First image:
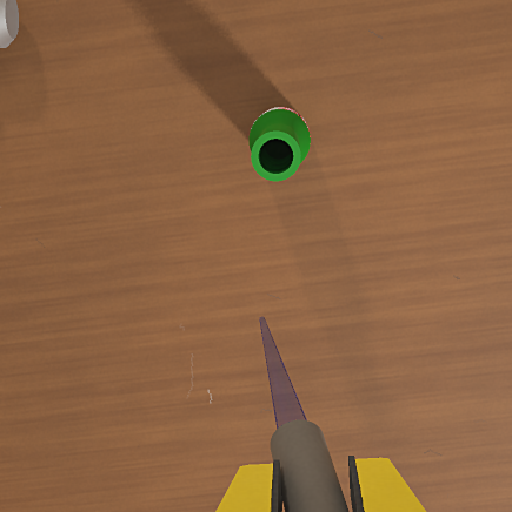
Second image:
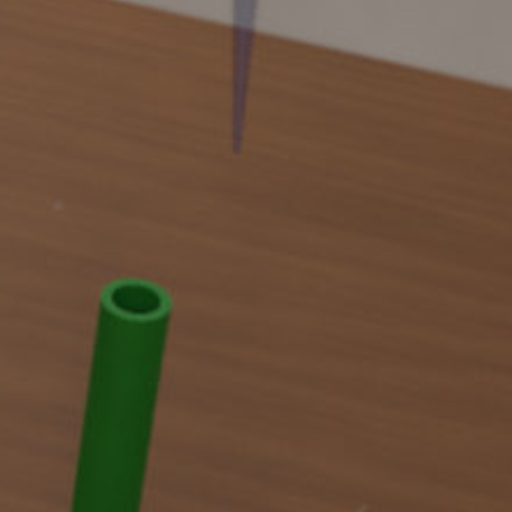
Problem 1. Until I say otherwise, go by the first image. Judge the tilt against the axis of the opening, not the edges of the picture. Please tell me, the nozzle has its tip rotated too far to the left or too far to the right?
Too far to the left.

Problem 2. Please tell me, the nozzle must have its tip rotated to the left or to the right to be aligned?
To the right.

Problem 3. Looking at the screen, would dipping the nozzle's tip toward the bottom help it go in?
Yes

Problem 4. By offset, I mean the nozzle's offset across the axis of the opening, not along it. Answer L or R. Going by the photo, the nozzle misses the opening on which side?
L

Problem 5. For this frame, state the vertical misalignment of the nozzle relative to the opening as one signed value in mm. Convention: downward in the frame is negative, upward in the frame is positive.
-29.8 mm
